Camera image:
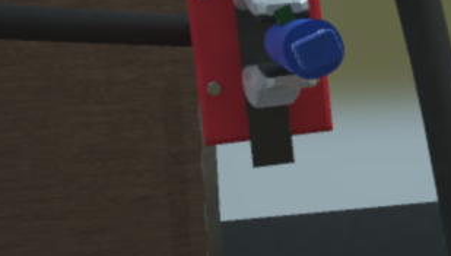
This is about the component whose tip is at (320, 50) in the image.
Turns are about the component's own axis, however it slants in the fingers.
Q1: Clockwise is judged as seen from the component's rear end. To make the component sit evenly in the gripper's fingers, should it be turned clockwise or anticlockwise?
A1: anticlockwise
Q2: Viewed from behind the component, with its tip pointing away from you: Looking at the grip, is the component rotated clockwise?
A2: yes
